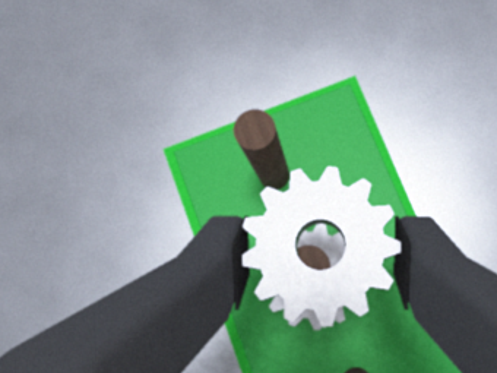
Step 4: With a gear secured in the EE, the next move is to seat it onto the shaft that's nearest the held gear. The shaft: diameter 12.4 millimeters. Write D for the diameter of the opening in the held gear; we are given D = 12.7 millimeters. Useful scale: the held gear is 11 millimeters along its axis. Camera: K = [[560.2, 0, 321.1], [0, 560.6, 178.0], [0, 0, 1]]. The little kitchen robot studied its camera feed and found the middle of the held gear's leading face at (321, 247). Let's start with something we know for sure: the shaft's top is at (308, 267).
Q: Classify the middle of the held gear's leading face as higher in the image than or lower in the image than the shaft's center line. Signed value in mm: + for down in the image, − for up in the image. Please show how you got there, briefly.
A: Bottom at (321, 247), shaft at (308, 267)
Gap along the axis ≈ 7.5 mm
Pushed straight on, it lands at (321, 250)
Its miss has a component of 17.1 px up in the image
Scale that way ≈ 3.62 px/mm
Offset = 17.1 / 3.62 = 4.7 mm
Answer: -4.7
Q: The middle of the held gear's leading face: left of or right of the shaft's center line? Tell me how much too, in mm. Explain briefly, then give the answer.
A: Bottom at (321, 247), shaft at (308, 267)
Gap along the axis ≈ 7.5 mm
Pushed straight on, it lands at (321, 250)
Its miss has a component of 13.0 px right
Scale that way ≈ 3.59 px/mm
Offset = 13.0 / 3.59 = 3.6 mm
Answer: 3.6 mm right
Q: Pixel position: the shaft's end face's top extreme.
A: (308, 244)
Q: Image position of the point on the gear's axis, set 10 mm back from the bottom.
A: (320, 244)
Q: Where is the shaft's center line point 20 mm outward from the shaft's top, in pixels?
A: (305, 263)
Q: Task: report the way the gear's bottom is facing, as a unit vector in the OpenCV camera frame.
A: [0.02, 0.20, 0.98]
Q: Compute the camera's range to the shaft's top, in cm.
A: 15.8 cm
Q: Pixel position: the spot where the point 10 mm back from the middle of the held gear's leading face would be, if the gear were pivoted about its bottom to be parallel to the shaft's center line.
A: (320, 244)
